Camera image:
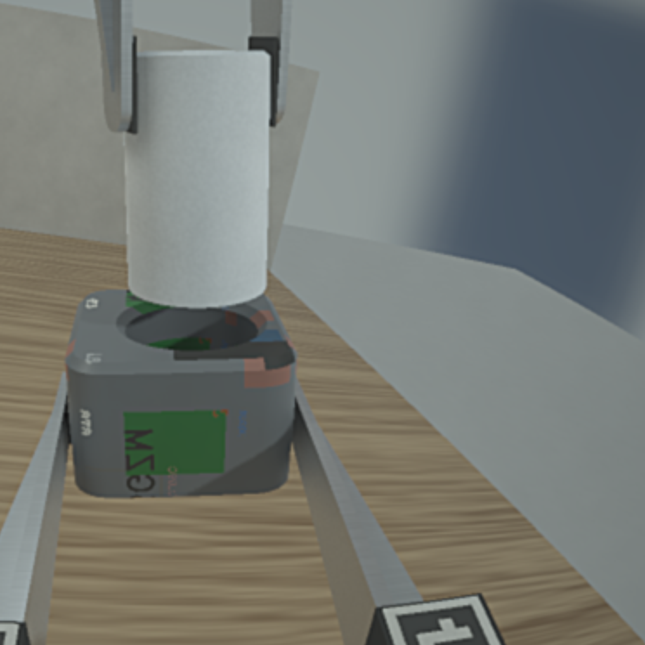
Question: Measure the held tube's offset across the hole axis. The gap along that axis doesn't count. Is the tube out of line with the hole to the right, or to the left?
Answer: right

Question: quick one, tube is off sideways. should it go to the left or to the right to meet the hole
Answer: to the left

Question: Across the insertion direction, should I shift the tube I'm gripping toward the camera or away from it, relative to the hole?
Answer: I should shift it away from the camera.

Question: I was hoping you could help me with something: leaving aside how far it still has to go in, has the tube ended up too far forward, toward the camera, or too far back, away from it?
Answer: forward

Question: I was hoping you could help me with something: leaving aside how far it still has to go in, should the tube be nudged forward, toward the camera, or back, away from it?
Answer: back
